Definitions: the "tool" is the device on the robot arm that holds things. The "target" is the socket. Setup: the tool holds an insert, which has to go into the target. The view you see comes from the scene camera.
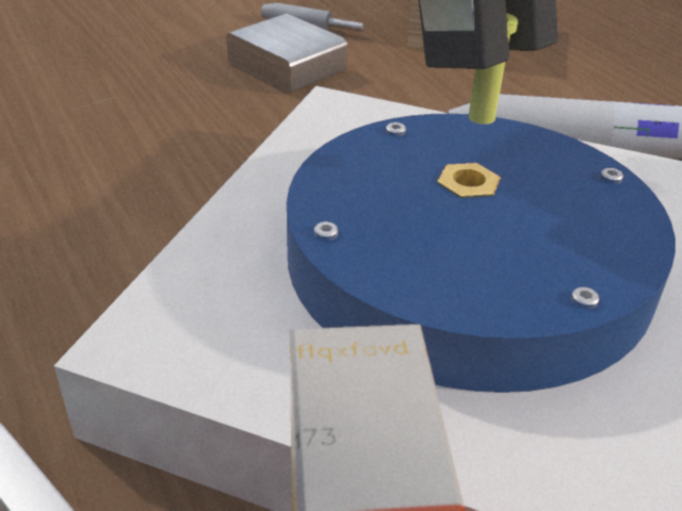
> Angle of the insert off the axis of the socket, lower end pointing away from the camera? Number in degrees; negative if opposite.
1
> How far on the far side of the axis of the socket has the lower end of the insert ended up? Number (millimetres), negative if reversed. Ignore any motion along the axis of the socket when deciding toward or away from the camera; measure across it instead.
3.7
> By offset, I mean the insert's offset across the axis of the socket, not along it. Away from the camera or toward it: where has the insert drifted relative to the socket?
Away from it
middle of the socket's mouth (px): (469, 177)
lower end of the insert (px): (481, 117)
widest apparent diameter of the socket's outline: 34 px
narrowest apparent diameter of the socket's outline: 18 px
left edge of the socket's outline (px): (452, 175)
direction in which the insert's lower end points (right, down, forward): [-0.03, 0.77, 0.64]
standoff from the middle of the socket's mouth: 16.1 mm
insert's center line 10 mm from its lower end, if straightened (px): (487, 81)
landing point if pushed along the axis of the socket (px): (473, 171)
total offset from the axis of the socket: 3.8 mm
